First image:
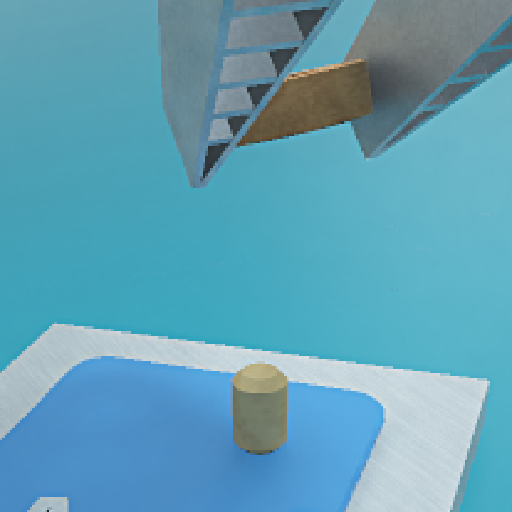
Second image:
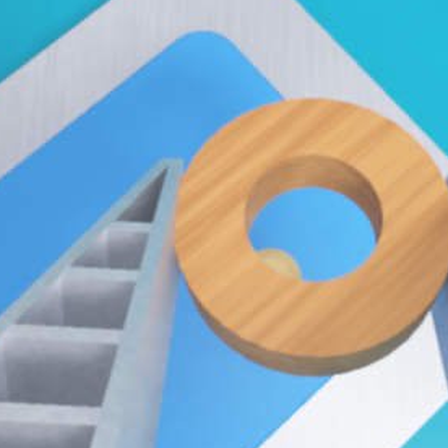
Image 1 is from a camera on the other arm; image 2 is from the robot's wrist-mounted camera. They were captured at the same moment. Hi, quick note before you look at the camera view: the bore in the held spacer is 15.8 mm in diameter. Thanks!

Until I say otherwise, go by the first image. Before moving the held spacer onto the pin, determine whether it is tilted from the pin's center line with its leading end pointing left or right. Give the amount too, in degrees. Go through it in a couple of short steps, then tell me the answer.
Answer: Leading end at [280, 131]
10 mm back along its center line: [270, 72]
If it were straight, that would be at [281, 72]
The difference has a component of 10.4 px left
At about 5.92 px/mm, that's 10.4 / 5.92 = 1.8 mm
Its upper end leans asin(1.8 / 10) = 10° that way, so its leading end points right
So: Right, 10 degrees
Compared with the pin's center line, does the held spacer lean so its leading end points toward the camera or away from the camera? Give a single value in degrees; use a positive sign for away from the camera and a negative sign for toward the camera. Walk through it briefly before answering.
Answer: If it were straight, the held spacer would be seen about 75° from end-on
It's seen about 86° from end-on
Its upper end leans 86 - 75 = 11° away from the camera, so its leading end points toward the camera
So: -11
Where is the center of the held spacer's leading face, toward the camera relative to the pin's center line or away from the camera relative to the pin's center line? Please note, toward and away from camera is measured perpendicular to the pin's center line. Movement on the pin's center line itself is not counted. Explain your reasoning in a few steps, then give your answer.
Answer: Leading end at [280, 131], pin at [259, 371]
Gap along the axis ≈ 46.5 mm
Pushed straight on, it lands at [277, 367]
Its miss has a component of 4.0 px away from the camera
Scale that way ≈ 2.37 px/mm
Offset = 4.0 / 2.37 = 1.7 mm
So: Away
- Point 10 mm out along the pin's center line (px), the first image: [259, 324]
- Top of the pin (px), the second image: [271, 278]
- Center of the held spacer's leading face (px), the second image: [311, 244]
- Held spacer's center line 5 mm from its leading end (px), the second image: [312, 228]
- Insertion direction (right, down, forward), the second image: [-0.02, 0.29, 0.96]
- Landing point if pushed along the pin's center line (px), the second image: [292, 280]
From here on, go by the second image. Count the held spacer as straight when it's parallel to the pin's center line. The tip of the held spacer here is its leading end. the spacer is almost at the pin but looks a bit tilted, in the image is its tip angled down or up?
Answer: its tip is angled down.
